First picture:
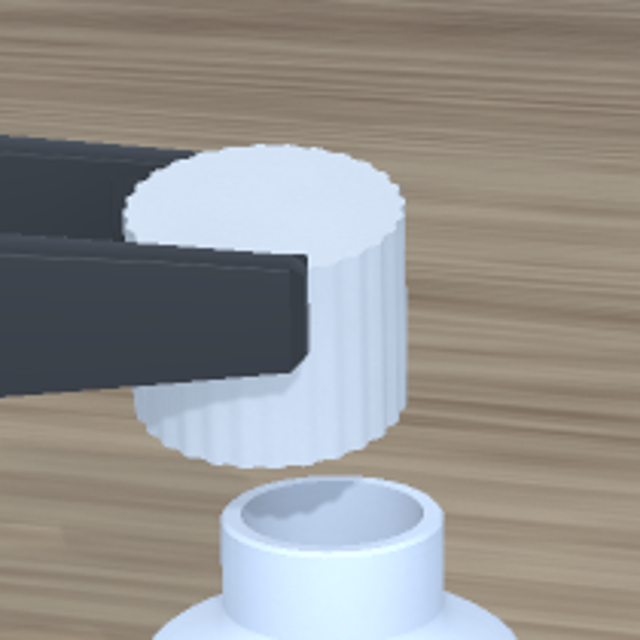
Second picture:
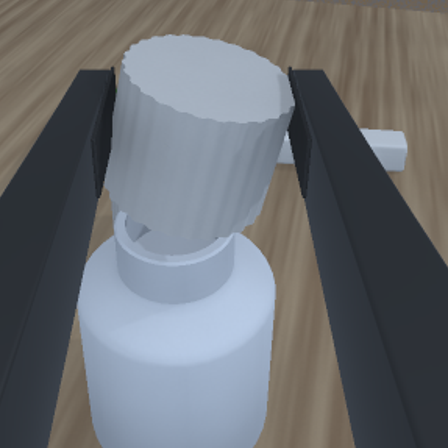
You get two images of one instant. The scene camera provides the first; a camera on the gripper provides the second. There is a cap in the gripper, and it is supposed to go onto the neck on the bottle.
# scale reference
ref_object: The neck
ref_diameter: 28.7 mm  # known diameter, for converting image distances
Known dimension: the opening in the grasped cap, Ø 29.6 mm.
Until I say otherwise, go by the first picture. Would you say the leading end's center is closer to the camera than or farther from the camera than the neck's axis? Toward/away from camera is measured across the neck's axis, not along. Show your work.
The first picture: leading end at [270, 396], neck at [332, 512]
The second picture: leading end at [184, 183], neck at [174, 220]
Let g be the gap along the axis, d the offset away from the first picture's camera, and s the offset to the right in the first picture
s ≈ -7.6 mm
In the first picture it looks 14.7 mm out along the axis: 0.94 g + 0.35 d = 14.7
In the second picture it looks 2.1 mm across the axis (right is positive): -1.0 d - 0.01 s = 2.1
Solving: g = 16.4 mm, d = -2.0 mm
Answer: Closer

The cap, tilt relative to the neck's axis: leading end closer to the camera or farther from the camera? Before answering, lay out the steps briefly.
If it were straight, the cap would be seen about 71° from end-on
It's seen about 59° from end-on
Its top leans 71 - 59 = 12° closer to the camera, so its leading end points farther from the camera
Answer: Farther
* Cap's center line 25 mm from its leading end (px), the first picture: [264, 220]
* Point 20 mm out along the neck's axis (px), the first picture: [330, 363]
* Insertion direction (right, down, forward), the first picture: [0.01, 0.96, 0.28]
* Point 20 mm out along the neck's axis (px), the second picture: [173, 150]
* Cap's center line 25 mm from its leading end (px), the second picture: [208, 82]
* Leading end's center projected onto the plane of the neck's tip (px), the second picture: [184, 242]
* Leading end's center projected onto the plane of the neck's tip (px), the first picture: [272, 519]
